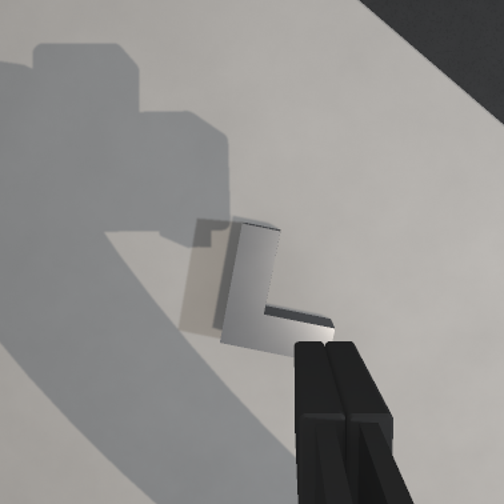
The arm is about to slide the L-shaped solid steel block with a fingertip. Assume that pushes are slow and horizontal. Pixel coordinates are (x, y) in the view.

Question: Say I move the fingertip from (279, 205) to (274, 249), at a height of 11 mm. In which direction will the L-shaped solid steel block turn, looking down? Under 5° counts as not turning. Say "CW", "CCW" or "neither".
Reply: neither
